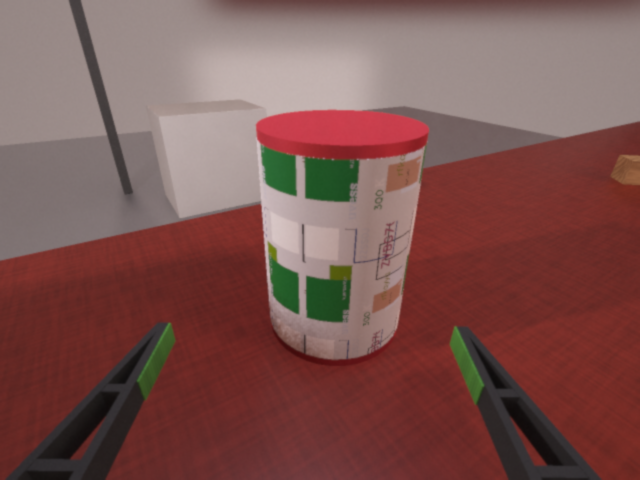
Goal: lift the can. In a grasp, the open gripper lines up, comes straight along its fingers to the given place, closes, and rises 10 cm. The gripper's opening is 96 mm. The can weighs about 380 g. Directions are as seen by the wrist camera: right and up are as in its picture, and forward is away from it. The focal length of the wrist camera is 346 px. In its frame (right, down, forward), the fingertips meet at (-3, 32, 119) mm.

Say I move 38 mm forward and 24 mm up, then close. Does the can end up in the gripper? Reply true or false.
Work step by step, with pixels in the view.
Open fingertips: (207, 257) and (419, 260)
Their height above the table: 55 mm
Way in: clear.
The fingers overlap it by 13 mm from their tips.
They meet a corner or a slope.
That's too steep for friction to hold.
Answer: false
